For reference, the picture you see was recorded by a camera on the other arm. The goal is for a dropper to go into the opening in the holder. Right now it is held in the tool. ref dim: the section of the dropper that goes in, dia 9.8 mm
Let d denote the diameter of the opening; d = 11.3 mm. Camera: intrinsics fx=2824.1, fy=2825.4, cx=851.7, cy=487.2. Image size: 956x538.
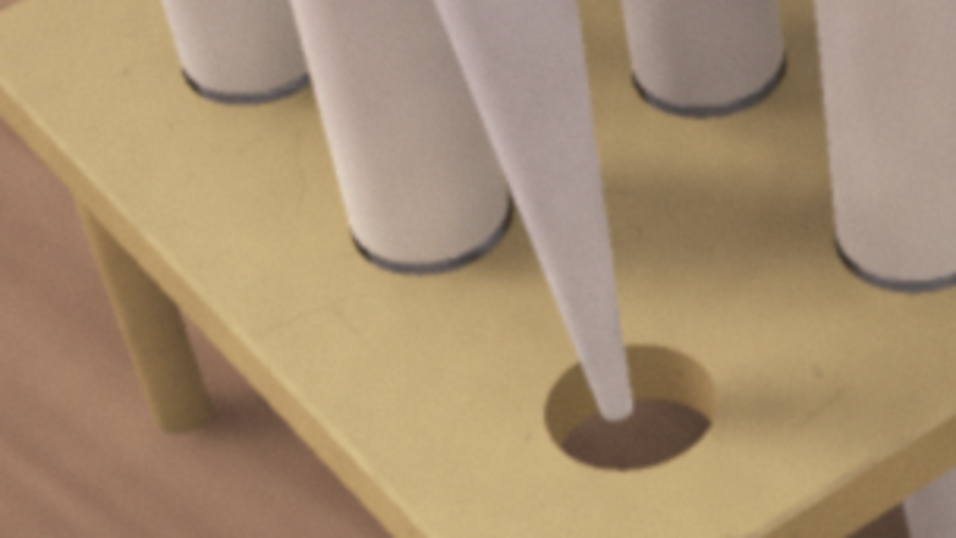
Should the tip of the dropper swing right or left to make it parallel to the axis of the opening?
Left
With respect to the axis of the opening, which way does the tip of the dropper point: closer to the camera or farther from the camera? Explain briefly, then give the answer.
If it were straight, the dropper would be seen about 44° from end-on
It's seen about 52° from end-on
Its back end leans 52 - 44 = 8° farther from the camera, so its tip points closer to the camera
Final answer: Closer
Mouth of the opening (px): (631, 406)
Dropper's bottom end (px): (617, 410)
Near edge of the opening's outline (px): (642, 469)
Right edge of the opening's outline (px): (717, 391)
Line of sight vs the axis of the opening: 44 degrees
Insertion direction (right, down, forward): [0.06, 0.67, 0.74]
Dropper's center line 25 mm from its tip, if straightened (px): (562, 110)
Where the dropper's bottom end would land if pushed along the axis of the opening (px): (617, 413)
